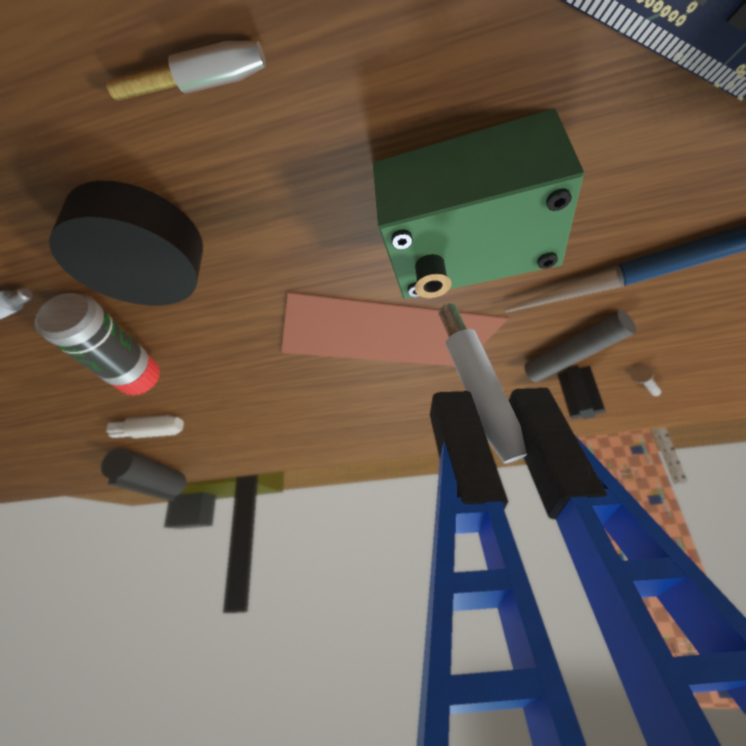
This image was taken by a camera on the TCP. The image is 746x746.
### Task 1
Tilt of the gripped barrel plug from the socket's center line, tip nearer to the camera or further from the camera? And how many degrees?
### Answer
3 degrees nearer

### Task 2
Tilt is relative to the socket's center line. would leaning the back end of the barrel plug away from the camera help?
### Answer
no

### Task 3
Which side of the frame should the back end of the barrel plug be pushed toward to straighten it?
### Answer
Left

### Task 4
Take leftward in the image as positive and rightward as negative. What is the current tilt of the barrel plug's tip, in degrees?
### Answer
13°

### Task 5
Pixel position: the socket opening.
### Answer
(432, 286)

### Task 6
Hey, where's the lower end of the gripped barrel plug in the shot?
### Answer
(446, 307)

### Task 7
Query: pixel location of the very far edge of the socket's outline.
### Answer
(434, 292)

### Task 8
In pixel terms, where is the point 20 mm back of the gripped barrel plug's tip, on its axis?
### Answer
(472, 365)

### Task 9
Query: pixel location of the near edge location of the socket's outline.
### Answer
(431, 280)

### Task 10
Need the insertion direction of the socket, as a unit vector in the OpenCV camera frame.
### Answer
[-0.06, -0.89, 0.44]

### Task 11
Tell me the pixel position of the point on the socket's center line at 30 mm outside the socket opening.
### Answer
(446, 375)

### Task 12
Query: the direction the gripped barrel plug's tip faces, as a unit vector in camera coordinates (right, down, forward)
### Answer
[-0.28, -0.86, 0.42]

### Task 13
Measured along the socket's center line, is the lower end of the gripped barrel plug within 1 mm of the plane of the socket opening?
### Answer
No

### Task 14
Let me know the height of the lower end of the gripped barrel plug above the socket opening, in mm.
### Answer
8.3

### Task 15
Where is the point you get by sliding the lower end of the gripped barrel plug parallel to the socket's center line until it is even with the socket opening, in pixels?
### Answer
(442, 284)

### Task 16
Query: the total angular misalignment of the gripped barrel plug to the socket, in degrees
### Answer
13
